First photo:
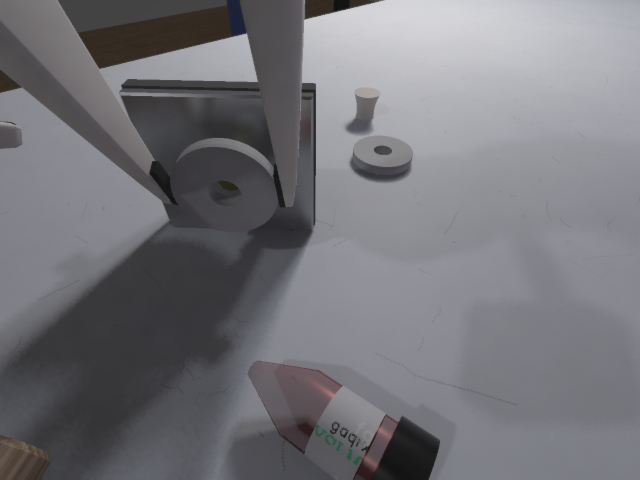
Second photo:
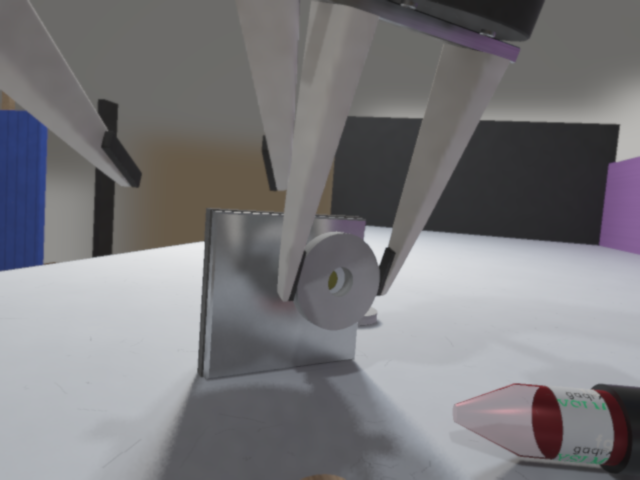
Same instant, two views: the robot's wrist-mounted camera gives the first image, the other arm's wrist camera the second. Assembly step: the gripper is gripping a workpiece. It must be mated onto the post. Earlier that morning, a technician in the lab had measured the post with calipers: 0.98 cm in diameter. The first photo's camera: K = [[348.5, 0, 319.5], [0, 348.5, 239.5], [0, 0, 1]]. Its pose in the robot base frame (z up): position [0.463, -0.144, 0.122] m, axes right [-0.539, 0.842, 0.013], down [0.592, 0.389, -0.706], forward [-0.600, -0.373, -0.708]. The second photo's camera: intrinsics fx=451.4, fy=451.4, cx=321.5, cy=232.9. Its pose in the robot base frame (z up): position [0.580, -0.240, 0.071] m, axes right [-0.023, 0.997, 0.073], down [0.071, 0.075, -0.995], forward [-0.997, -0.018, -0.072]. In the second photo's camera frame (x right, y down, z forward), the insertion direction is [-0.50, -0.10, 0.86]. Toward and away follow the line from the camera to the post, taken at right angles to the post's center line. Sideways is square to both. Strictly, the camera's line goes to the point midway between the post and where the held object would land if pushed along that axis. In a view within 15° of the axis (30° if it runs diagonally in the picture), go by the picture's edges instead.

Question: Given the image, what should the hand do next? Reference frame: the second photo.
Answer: It's lined up and straight, so guide it straight on.
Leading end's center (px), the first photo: [228, 184]
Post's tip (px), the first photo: [229, 181]
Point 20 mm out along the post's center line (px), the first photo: [218, 212]
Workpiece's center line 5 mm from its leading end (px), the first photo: [226, 191]
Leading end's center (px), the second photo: [332, 279]
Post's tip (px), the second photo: [328, 279]
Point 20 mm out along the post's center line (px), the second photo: [353, 288]
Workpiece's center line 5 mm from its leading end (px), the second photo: [338, 281]
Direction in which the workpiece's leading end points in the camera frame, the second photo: [-0.52, -0.10, 0.85]
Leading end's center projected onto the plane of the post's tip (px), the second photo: [328, 277]
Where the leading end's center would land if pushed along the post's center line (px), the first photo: [229, 179]

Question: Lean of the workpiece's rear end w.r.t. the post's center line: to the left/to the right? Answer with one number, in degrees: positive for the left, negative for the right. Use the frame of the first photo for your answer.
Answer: -1

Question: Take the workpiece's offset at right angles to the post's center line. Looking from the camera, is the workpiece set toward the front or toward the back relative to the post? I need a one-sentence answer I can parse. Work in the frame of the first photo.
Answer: It is set toward the front.

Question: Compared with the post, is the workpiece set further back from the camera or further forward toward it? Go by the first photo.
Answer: Further forward
